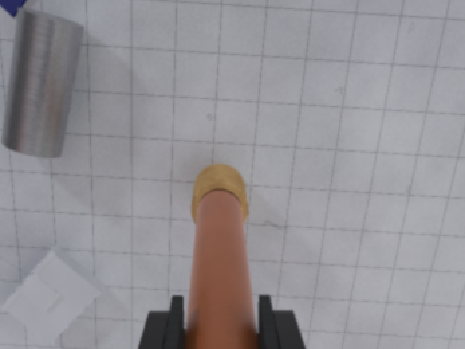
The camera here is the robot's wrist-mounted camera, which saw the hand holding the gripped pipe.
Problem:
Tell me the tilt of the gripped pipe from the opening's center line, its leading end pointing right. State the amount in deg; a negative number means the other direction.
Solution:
-0.1
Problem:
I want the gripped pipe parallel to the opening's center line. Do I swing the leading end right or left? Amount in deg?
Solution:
right, 0.1°
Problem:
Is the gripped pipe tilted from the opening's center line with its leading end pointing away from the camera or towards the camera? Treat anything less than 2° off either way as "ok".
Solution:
ok
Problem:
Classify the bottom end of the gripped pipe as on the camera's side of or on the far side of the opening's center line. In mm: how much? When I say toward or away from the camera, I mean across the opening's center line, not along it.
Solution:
camera's side, 2.7 mm
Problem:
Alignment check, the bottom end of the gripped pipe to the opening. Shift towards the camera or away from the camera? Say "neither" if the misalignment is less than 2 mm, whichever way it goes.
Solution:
away
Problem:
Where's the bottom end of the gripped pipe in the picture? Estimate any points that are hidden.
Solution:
(219, 212)
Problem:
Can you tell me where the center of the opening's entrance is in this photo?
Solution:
(219, 210)
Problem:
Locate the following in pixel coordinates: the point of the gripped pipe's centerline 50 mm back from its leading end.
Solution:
(220, 271)
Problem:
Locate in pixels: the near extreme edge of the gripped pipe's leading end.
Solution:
(219, 190)
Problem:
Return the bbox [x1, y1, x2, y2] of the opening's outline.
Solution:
[197, 188, 241, 231]
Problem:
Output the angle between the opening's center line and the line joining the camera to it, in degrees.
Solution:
16.8°
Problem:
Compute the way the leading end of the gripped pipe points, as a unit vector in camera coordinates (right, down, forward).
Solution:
[0.01, -0.44, 0.90]
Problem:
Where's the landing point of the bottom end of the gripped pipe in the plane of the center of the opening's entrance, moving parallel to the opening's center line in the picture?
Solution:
(219, 202)
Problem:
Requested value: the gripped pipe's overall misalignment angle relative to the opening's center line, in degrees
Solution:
0.3°
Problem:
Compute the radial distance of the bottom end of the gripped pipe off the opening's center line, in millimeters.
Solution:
2.7 mm
